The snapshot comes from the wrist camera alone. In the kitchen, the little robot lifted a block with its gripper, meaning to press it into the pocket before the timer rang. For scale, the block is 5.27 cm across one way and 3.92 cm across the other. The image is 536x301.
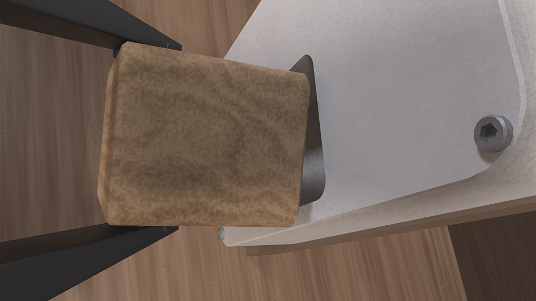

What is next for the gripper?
Turn the block 18° counterclockwise, as seen from its tail end. Then guide it straight in.
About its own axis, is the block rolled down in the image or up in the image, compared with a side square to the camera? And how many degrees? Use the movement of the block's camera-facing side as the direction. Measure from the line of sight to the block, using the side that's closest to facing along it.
up, 1°
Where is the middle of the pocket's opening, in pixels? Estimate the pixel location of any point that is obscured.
(274, 148)
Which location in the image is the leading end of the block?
(263, 148)
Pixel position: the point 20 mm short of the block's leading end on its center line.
(198, 141)
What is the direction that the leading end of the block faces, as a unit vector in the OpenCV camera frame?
[0.91, 0.08, 0.41]
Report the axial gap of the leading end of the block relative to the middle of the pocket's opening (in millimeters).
4 mm
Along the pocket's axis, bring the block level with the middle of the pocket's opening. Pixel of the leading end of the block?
(274, 148)
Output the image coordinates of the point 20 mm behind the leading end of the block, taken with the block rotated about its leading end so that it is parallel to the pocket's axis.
(198, 144)
